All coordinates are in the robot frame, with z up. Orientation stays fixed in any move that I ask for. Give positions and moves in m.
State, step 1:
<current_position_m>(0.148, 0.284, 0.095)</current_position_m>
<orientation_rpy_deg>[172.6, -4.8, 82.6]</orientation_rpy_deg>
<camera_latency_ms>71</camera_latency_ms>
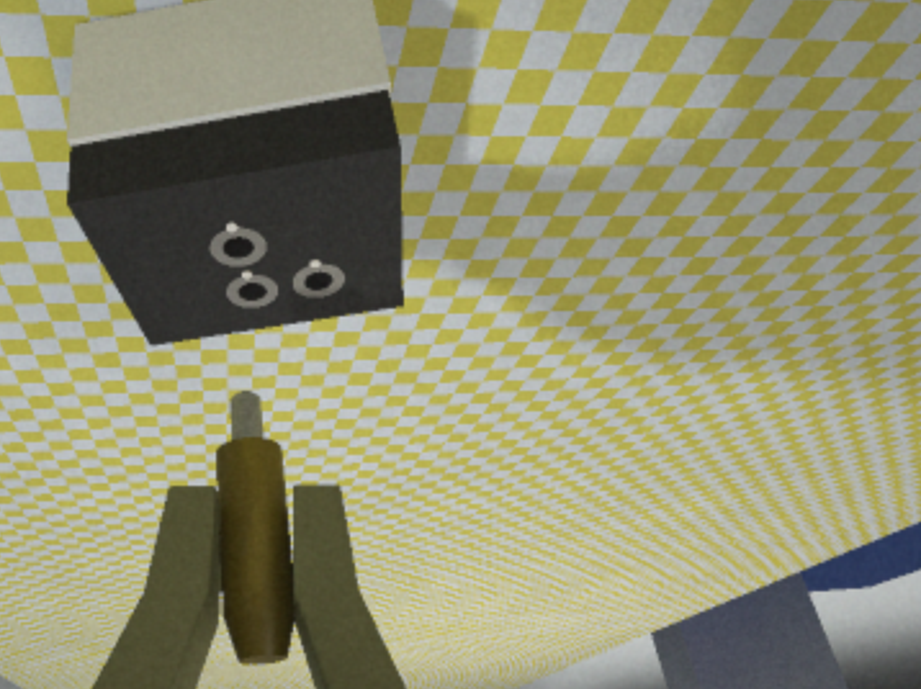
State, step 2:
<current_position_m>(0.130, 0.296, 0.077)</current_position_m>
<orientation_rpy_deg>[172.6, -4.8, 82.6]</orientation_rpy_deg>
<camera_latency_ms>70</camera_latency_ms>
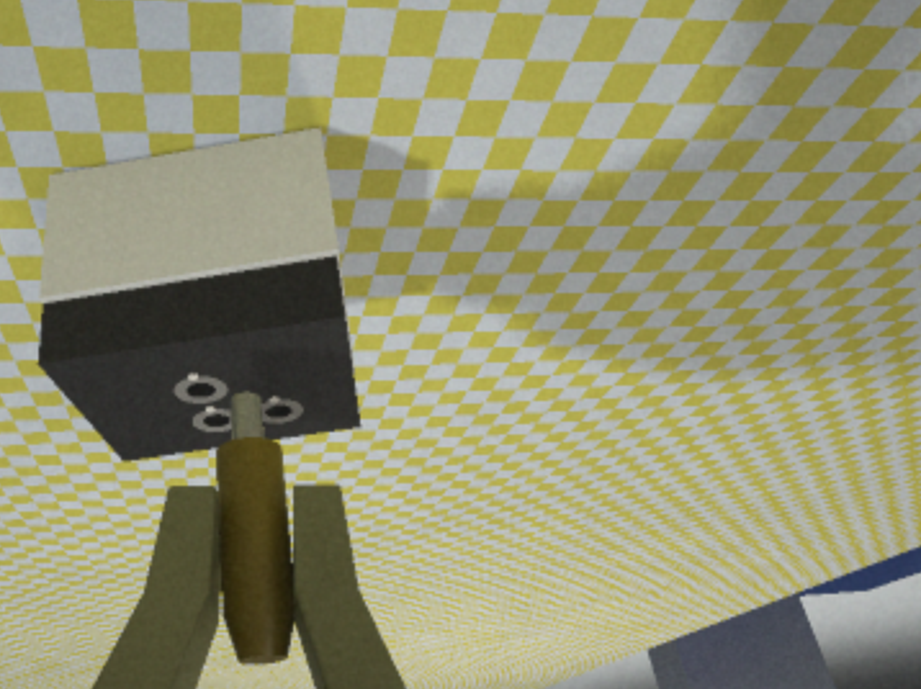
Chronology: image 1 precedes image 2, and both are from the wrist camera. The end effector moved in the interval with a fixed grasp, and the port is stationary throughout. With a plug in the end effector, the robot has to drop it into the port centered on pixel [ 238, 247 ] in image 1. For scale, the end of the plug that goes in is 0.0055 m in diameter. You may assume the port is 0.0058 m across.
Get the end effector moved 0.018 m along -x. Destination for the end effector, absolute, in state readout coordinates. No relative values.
(0.112, 0.296, 0.077)
